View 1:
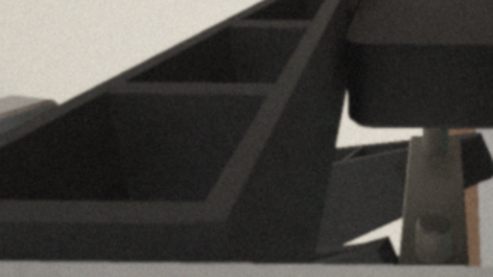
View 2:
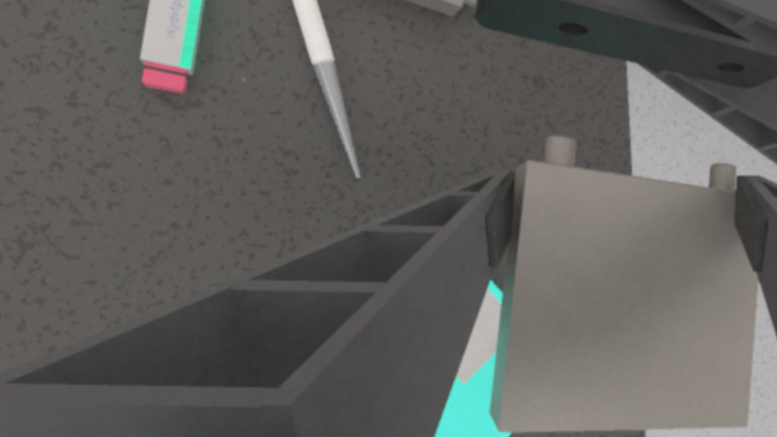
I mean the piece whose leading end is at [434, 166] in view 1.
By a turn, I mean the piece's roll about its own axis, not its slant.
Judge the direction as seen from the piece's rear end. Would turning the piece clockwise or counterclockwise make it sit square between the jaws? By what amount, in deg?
21° counterclockwise
